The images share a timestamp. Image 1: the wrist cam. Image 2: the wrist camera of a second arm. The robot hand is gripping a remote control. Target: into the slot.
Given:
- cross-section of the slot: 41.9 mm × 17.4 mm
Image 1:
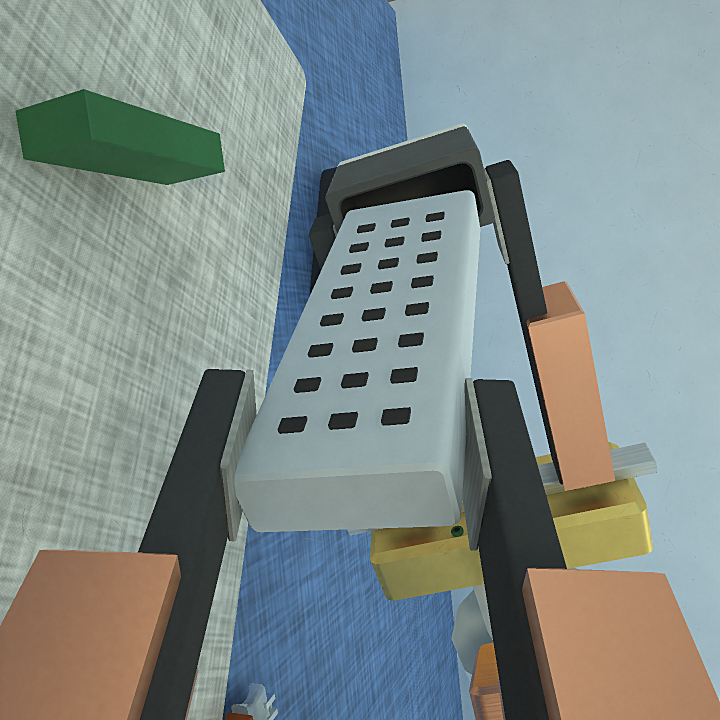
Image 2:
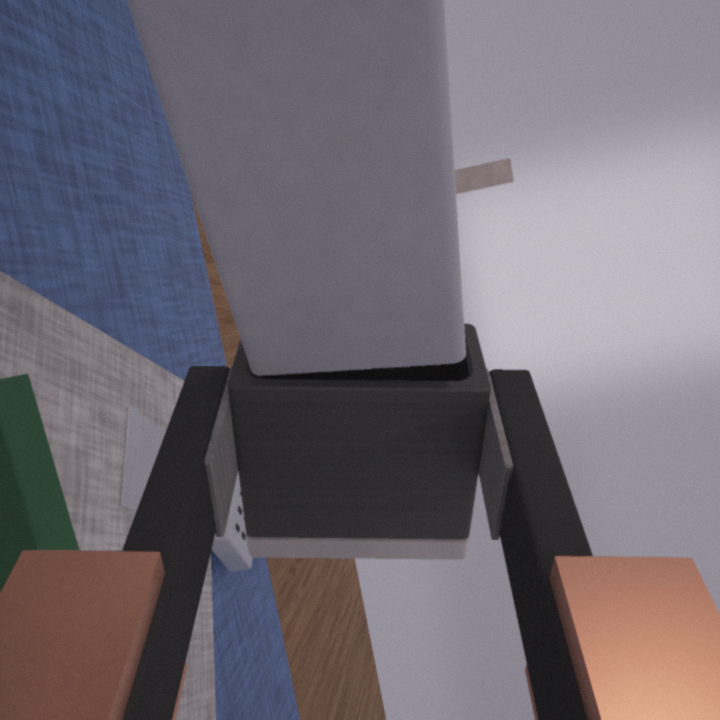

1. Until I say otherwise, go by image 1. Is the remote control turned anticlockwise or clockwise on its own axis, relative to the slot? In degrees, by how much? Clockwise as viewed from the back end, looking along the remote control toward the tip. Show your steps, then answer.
Across its tip, its midline runs from (353, 232) to (474, 212)
Matched to the slot, that would run from (355, 235) to (473, 207)
So it's rolled about 4° clockwise
=> clockwise, 4 deg

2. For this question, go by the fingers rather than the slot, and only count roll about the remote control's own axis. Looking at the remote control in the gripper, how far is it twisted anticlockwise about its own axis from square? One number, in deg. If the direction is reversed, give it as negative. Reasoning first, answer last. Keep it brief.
Across its tip, its midline runs from (353, 232) to (474, 212)
Square in the fingers, that would run from (351, 216) to (474, 228)
So it's rolled about 16° anticlockwise
=> 16

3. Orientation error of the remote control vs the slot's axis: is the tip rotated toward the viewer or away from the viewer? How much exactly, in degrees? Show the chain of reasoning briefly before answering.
Tip at (412, 222)
50 mm back along its center line: (390, 308)
If it were straight, that would be at (415, 281)
The difference has a component of 27.6 px away from the viewer
At about 3.8 px/mm, that's 27.6 / 3.8 = 7.3 mm
Its back end leans asin(7.3 / 50) = 8° that way, so its tip points toward the viewer
=> toward, 8 deg

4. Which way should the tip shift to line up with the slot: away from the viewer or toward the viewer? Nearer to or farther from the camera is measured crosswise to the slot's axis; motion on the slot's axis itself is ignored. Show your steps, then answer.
Image 1: tip at (412, 222), slot at (410, 208)
Image 2: tip at (358, 346), slot at (359, 352)
Let g be the gap along the axis, d the offset away from image 1's camera, and s the offset to the right in image 1
s ≈ 0.6 mm
In image 1 it looks 4.1 mm out along the axis: 0.26 g + 0.97 d - 0.01 s = 4.1
In image 2 it looks 1.2 mm out along the axis: 0.84 g - 0.53 d - 0.13 s = 1.2
Solving: g = 3.6 mm, d = 3.3 mm
=> toward

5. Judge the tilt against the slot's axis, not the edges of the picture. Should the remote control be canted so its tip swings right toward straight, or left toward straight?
Left

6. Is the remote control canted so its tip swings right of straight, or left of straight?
Right
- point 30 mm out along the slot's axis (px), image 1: (411, 238)
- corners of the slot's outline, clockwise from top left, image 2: (258, 328), (461, 330), (472, 379), (246, 376)
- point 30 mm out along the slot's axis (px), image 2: (361, 206)
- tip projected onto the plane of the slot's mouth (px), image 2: (358, 362)
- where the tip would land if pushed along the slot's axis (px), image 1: (412, 219)
